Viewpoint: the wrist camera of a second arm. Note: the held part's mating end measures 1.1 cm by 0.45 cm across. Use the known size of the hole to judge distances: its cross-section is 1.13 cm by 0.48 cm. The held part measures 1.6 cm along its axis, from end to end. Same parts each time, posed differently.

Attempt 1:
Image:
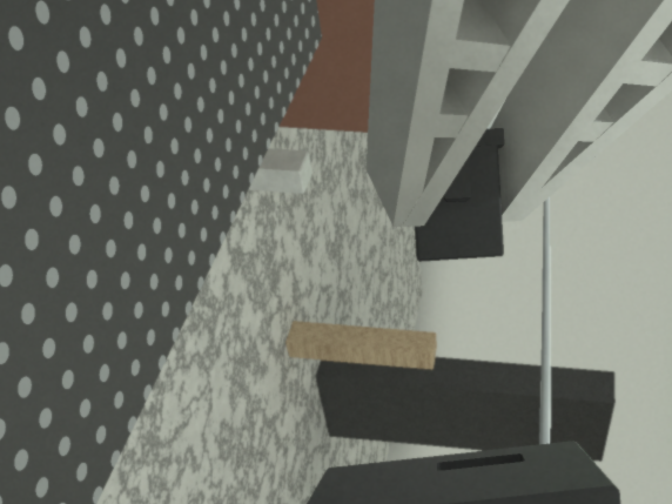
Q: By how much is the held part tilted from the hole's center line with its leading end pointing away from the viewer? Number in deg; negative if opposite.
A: 1.8
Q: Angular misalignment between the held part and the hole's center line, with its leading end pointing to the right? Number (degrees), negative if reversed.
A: -2.1
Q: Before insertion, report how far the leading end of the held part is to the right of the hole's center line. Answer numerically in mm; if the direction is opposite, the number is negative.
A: 0.0
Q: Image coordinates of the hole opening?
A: [480, 462]

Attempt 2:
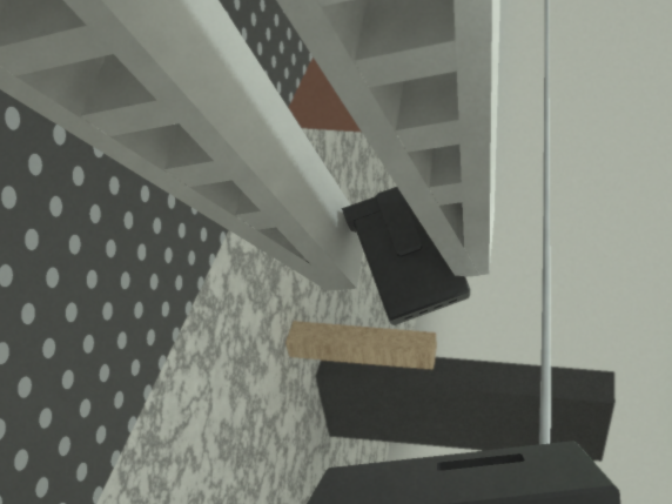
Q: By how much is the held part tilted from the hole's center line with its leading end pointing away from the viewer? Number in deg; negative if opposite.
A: -12.6
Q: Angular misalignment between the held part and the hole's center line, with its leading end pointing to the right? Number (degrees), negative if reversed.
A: 14.5
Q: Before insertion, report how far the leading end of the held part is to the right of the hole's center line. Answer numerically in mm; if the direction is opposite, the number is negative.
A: -4.3
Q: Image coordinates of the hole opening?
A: [480, 462]

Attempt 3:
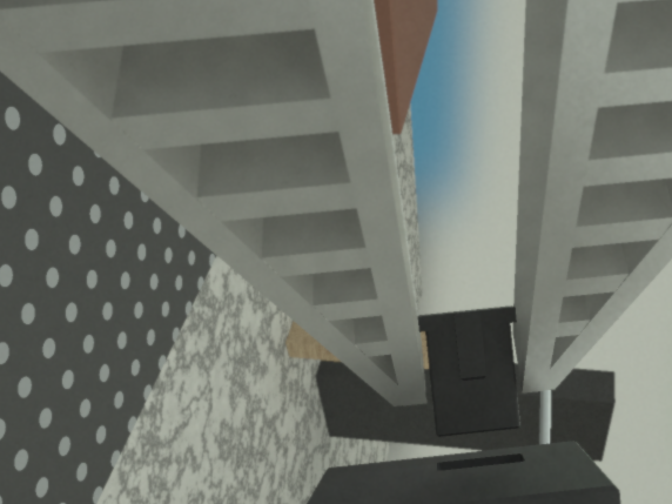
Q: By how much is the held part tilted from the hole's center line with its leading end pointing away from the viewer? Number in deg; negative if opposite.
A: 0.0
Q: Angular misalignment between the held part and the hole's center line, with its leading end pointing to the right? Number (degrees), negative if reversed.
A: 0.0
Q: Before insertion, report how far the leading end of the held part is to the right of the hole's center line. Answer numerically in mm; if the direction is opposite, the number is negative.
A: 0.1
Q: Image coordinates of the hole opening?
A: [480, 462]

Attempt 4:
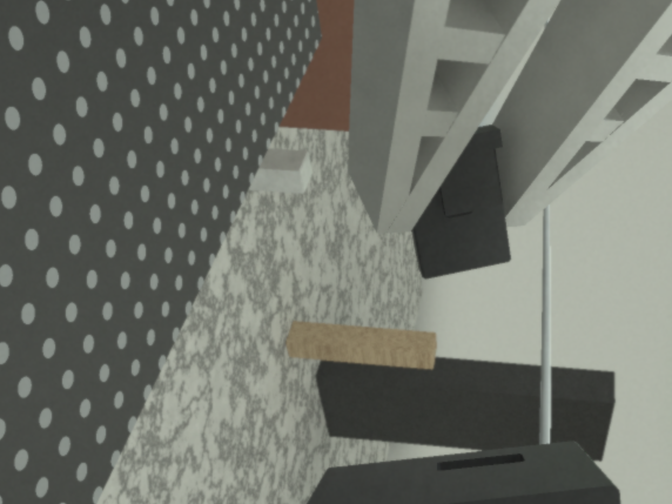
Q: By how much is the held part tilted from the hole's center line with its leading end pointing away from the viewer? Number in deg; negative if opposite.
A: 18.6
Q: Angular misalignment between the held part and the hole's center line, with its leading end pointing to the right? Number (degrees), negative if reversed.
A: 3.8
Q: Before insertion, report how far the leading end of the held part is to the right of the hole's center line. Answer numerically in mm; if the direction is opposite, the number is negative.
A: 0.5
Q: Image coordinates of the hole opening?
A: [480, 462]

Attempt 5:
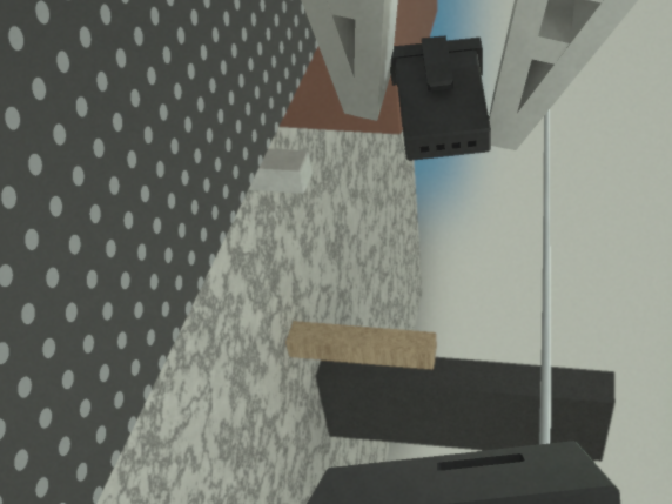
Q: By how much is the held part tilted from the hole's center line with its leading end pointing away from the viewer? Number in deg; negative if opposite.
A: -30.5
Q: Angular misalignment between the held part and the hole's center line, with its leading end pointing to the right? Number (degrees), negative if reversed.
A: 2.1
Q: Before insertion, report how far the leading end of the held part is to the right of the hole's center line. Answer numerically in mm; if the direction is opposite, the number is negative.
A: 0.0
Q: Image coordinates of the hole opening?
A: [480, 462]

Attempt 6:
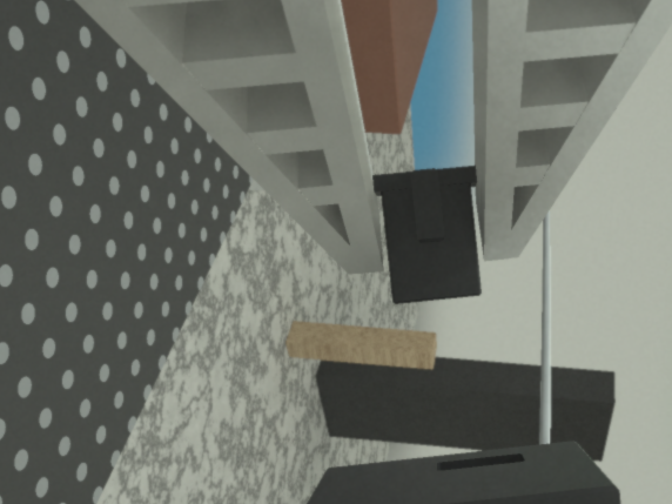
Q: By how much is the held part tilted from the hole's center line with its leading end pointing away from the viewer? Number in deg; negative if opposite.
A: 0.0
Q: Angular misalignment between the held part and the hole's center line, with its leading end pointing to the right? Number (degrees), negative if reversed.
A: 0.0
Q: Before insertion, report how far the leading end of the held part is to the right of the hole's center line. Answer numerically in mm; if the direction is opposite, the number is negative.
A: -3.3
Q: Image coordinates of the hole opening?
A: [480, 462]

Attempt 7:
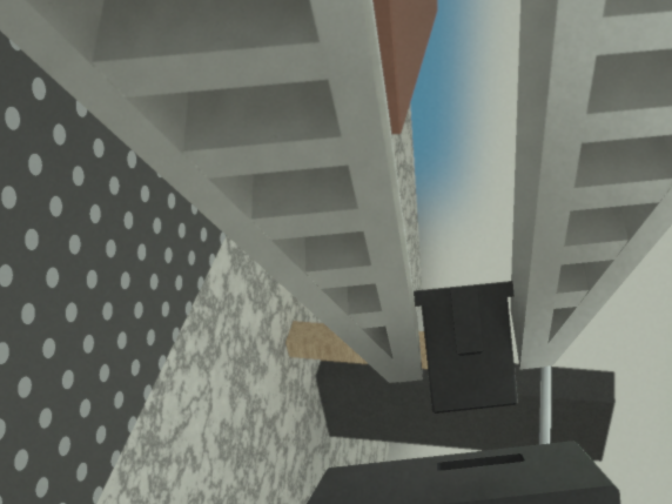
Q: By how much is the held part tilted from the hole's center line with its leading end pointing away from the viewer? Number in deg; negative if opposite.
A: 0.0
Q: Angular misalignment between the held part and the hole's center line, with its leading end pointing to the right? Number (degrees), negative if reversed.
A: 0.0
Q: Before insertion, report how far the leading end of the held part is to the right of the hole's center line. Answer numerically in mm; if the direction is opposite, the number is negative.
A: 0.0
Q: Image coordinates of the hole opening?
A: [480, 462]

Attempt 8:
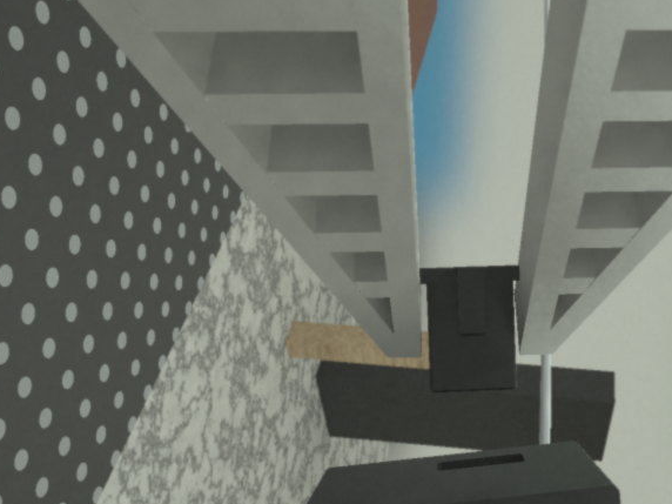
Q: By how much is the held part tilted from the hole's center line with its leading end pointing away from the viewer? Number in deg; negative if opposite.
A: -0.1
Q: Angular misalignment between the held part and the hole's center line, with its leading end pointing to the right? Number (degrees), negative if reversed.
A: -3.7
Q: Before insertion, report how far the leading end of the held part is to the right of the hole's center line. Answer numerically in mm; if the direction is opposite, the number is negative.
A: 0.0
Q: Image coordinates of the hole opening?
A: [480, 462]
